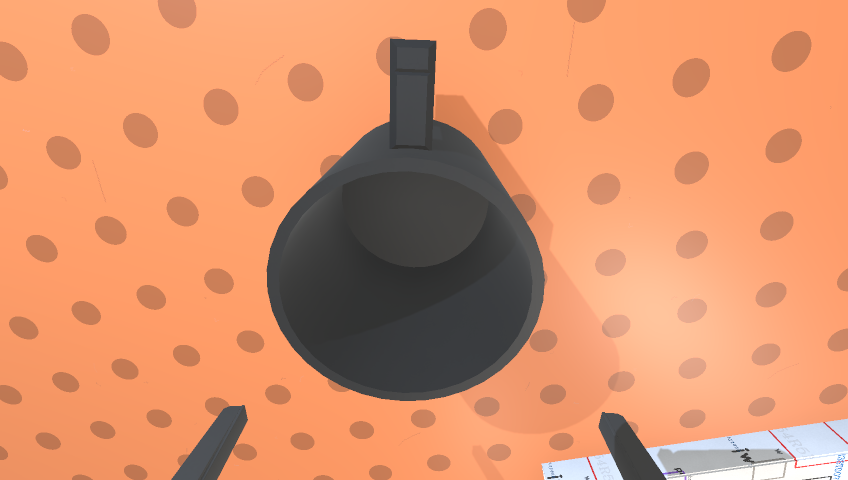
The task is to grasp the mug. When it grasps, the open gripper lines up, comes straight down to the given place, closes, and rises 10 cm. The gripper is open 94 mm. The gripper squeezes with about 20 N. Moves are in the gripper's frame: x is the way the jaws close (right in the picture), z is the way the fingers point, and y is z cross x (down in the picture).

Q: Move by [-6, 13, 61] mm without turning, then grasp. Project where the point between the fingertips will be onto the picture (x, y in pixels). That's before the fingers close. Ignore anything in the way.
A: [409, 324]

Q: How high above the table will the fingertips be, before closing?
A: 55 mm

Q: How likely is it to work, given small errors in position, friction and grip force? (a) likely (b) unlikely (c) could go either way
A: b

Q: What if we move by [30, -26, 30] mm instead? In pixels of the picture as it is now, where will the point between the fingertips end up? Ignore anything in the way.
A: [522, 276]

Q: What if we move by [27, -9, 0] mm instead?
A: [529, 393]

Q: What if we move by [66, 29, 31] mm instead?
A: [603, 412]

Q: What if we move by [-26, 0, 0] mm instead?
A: [323, 413]

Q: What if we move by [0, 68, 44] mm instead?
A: [422, 452]

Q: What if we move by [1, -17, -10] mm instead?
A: [426, 395]

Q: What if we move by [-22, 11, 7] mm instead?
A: [348, 424]
